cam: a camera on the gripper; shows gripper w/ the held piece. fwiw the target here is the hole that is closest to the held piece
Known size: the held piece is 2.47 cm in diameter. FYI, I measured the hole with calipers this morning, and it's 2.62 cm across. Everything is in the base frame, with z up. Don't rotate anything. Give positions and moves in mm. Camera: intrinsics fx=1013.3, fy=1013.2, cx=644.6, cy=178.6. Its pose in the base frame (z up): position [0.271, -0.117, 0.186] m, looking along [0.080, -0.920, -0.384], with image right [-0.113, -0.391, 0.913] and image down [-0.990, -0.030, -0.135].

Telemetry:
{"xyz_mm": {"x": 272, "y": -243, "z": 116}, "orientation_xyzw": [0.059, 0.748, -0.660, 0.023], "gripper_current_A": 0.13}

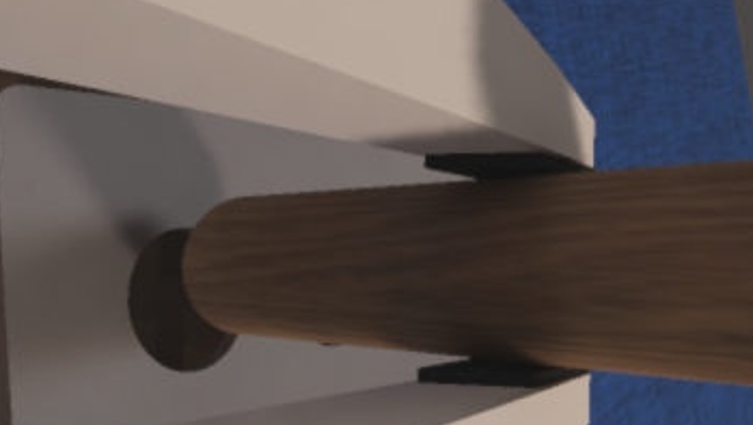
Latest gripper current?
0.13 A
